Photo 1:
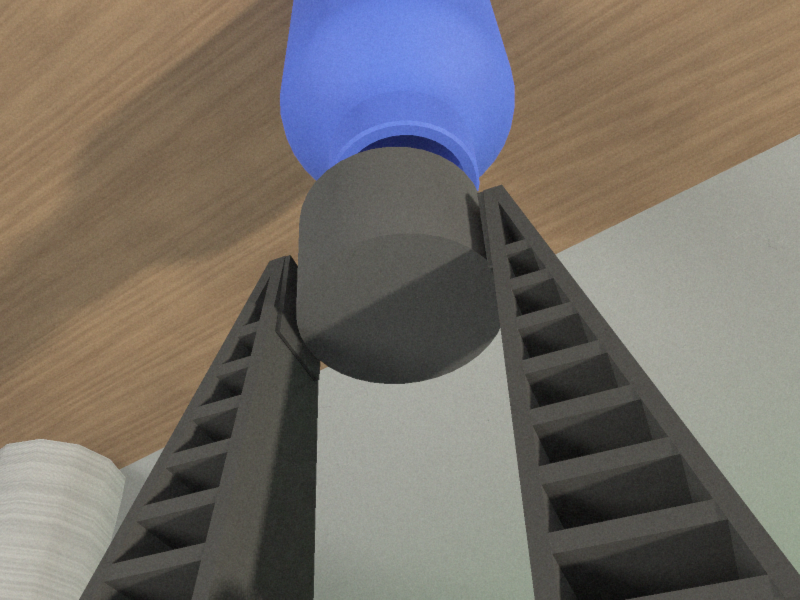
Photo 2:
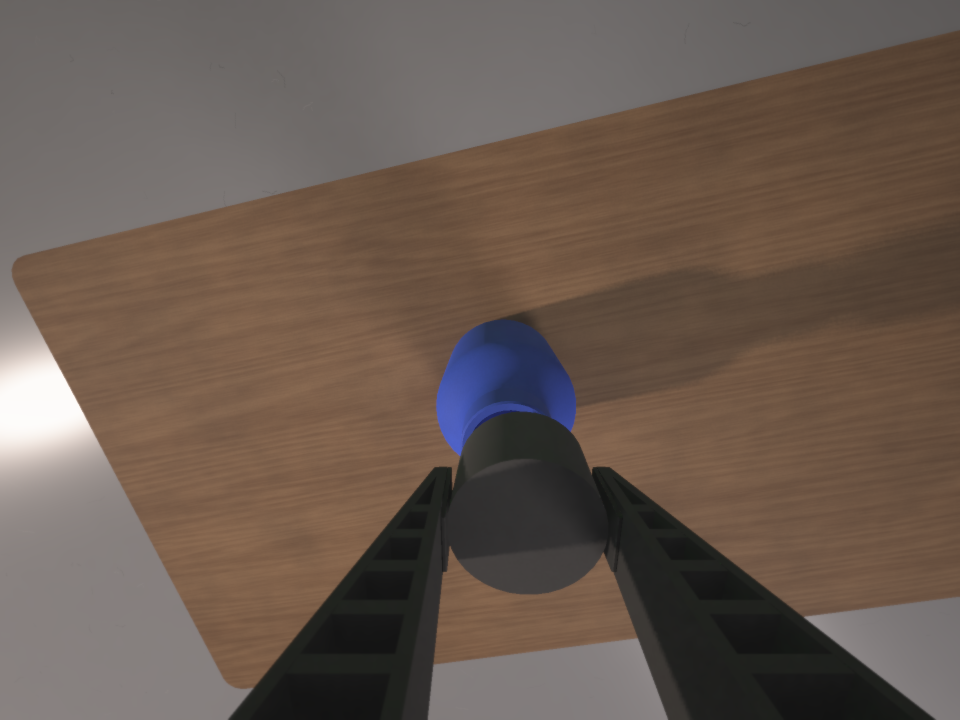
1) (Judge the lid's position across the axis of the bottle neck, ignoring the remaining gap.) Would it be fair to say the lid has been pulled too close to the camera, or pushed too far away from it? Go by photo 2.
pushed
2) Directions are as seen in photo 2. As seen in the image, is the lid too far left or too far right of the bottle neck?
Too far right
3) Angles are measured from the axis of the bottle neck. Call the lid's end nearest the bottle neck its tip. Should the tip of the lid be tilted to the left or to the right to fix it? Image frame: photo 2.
The tip should be tilted to the left.
